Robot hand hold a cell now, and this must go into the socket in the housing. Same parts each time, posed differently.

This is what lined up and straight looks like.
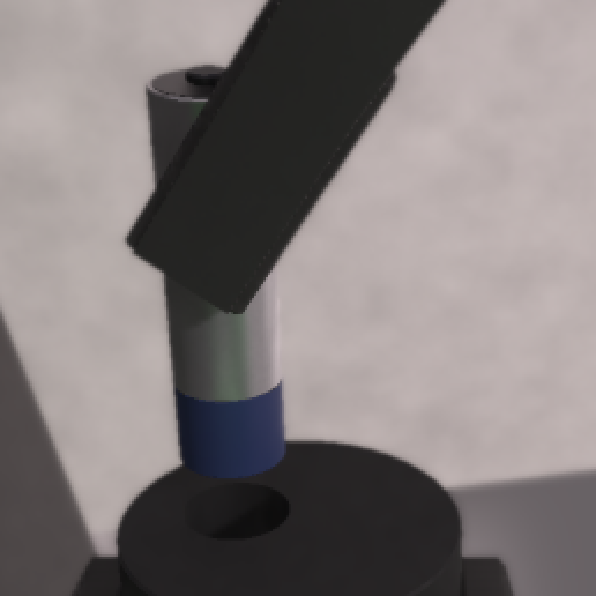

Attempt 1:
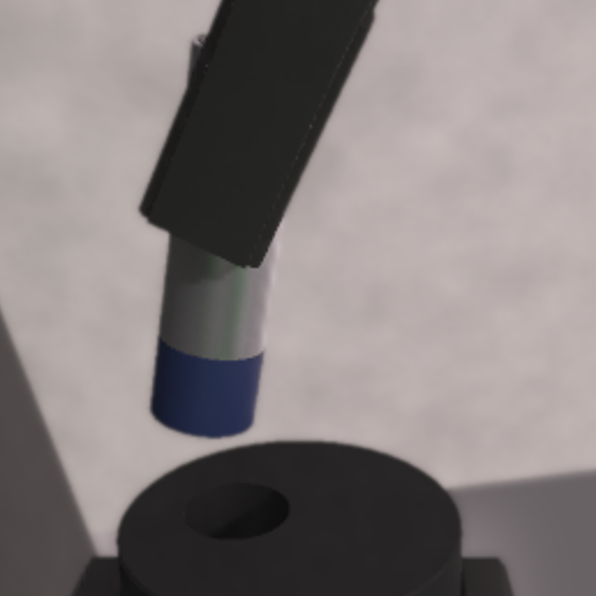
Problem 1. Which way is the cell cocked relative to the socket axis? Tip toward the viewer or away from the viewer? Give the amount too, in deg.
toward, 2°
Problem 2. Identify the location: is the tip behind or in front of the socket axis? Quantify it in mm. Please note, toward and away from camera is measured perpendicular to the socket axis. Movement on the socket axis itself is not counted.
behind, 5.5 mm
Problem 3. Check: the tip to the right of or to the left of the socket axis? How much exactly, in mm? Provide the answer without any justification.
left, 3.8 mm
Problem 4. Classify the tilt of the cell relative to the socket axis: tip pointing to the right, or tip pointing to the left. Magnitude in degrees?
left, 11°
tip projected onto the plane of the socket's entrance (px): (207, 491)

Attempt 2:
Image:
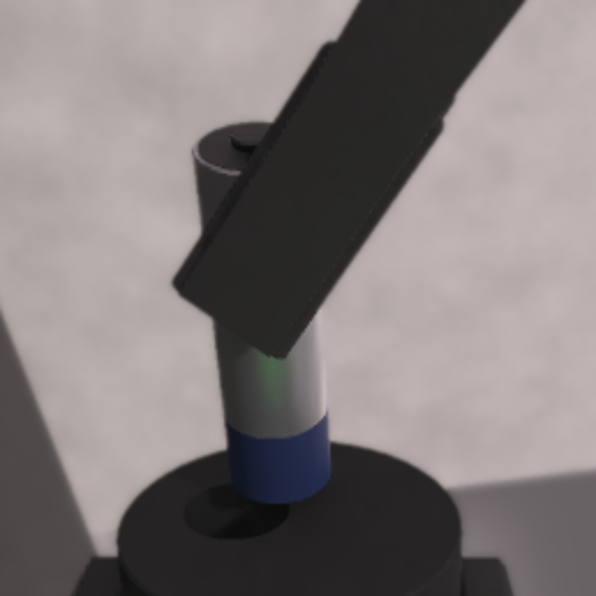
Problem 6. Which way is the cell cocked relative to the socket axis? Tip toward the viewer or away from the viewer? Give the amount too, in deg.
away, 8°
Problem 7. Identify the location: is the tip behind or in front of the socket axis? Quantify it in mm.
behind, 5.1 mm
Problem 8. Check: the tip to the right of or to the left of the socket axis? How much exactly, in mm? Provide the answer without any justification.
right, 6.5 mm
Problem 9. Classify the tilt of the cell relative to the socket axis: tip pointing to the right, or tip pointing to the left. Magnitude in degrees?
right, 2°
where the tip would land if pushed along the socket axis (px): (281, 488)

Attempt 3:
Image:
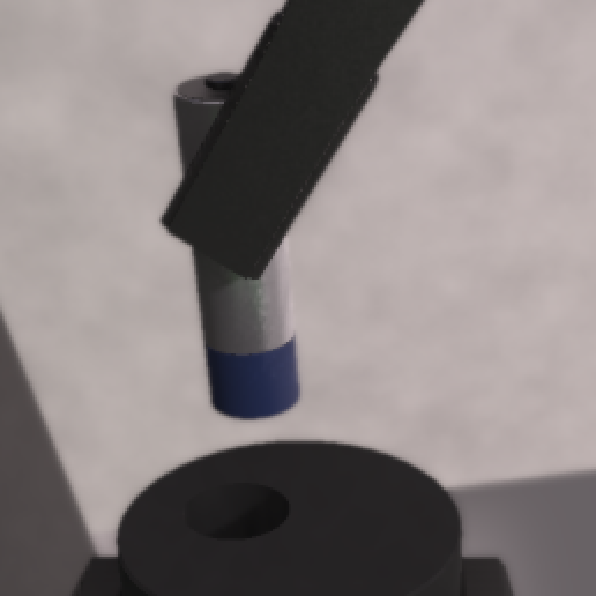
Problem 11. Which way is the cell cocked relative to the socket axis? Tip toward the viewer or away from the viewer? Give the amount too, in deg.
away, 1°
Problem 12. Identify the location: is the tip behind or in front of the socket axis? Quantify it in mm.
behind, 32.1 mm
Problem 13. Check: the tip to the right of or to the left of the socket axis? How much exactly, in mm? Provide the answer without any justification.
right, 3.8 mm
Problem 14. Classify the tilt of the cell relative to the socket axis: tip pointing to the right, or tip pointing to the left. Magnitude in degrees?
right, 2°
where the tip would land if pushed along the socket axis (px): (256, 402)
